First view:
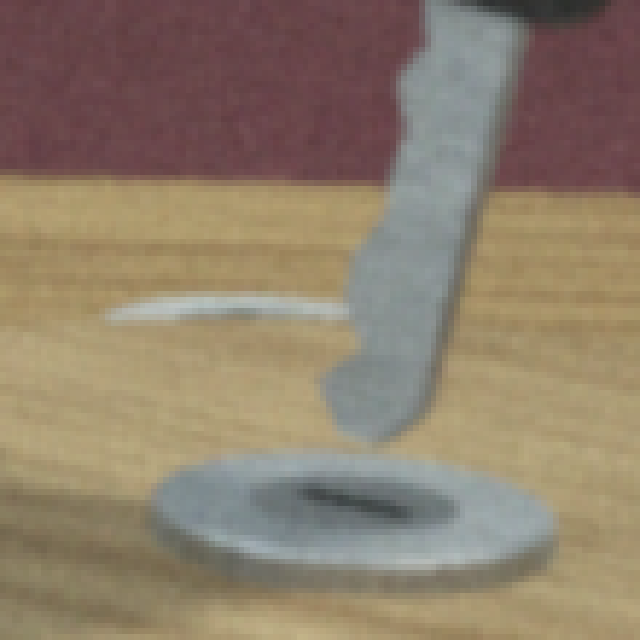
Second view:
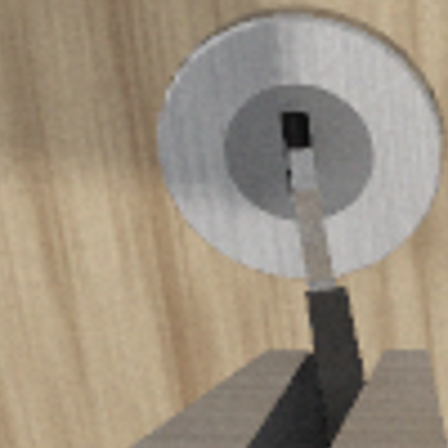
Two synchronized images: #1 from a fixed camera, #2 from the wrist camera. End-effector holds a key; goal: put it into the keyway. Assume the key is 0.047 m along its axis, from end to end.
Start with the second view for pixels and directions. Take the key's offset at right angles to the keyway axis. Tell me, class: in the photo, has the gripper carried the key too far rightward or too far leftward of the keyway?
It has carried it too far rightward.
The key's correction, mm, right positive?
-0.7 mm
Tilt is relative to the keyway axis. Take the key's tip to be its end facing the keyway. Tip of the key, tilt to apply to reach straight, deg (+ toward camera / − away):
-2°
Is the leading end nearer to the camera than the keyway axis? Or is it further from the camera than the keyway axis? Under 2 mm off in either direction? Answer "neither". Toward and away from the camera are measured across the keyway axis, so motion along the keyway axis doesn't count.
neither
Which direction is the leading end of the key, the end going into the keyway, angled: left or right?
left
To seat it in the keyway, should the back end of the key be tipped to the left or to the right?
left
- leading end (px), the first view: (362, 440)
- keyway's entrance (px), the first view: (354, 503)
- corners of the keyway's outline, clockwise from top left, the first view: (290, 494), (311, 487), (418, 511), (398, 519)
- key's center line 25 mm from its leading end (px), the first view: (457, 69)
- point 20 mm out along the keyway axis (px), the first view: (375, 204)
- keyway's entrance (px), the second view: (298, 153)
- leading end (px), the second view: (302, 170)
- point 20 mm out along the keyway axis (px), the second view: (270, 260)
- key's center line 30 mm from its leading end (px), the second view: (337, 371)
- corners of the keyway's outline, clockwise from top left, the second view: (280, 112), (307, 111), (317, 193), (290, 195)
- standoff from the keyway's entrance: 4.1 mm
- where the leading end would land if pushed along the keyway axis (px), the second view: (307, 150)
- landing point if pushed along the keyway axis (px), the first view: (358, 500)
